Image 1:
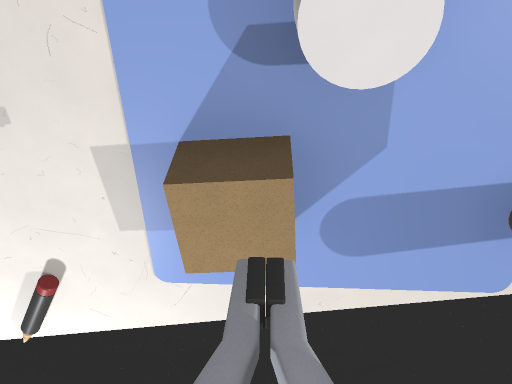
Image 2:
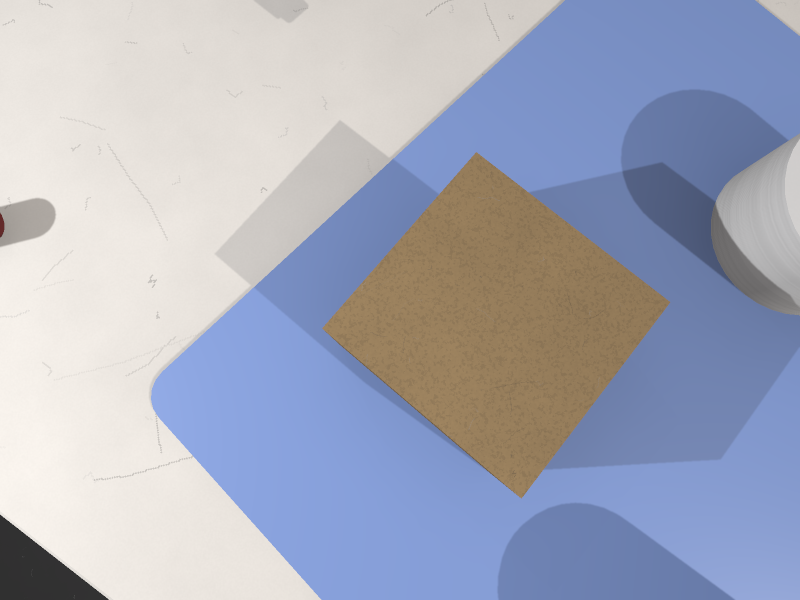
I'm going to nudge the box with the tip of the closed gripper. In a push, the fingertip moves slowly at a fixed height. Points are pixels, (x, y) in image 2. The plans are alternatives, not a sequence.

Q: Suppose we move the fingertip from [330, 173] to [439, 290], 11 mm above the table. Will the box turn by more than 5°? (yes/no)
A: no

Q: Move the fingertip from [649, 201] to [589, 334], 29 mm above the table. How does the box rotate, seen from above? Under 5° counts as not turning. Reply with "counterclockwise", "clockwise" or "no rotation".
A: clockwise

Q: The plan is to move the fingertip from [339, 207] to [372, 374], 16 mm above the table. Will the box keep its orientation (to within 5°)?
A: No

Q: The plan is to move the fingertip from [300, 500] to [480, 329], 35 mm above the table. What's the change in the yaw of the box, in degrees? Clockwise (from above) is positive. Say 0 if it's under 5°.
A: 0

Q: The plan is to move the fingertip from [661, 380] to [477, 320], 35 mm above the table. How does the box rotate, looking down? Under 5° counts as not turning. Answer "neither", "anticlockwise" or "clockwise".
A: neither

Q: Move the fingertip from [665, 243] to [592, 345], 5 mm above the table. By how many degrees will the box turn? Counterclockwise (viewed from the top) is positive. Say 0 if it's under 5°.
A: -13
